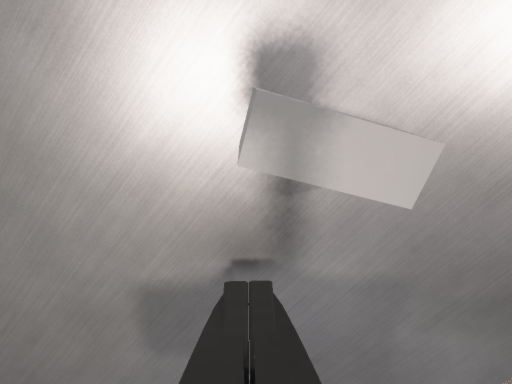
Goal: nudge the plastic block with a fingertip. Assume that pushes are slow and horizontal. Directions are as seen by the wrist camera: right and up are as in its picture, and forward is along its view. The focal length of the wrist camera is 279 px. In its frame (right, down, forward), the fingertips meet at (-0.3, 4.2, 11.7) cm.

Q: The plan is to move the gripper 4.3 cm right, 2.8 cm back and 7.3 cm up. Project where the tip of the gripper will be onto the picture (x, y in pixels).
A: (379, 97)

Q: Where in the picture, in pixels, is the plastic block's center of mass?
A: (326, 143)

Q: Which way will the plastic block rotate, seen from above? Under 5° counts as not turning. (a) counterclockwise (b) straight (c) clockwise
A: a

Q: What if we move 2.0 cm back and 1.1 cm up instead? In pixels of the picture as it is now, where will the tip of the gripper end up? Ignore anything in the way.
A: (246, 281)
